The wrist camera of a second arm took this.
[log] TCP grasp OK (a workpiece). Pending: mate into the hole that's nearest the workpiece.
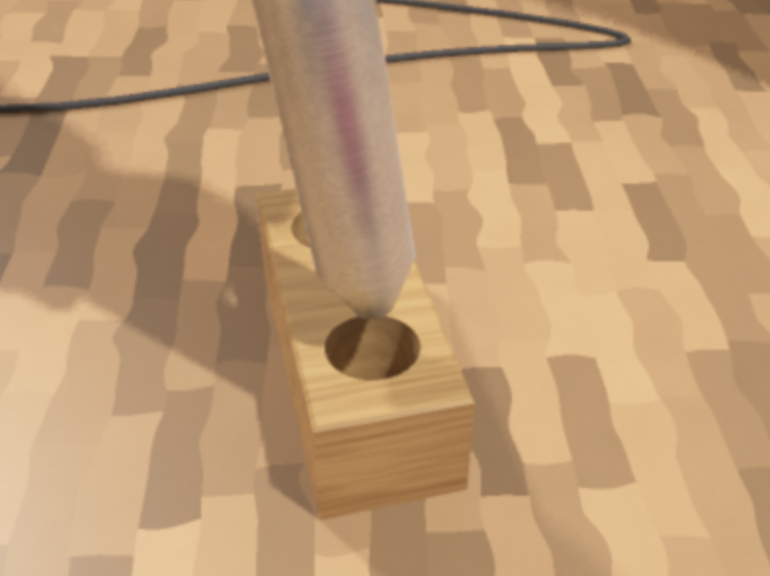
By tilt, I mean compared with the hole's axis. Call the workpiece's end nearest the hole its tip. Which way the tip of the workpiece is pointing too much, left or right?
It points too much to the right.
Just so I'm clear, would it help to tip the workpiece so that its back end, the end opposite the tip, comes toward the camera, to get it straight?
Yes
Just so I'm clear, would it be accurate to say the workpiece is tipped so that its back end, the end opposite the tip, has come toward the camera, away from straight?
No
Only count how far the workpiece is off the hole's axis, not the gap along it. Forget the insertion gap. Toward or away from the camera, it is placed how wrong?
Too far away from the camera
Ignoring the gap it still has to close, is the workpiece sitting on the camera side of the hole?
No
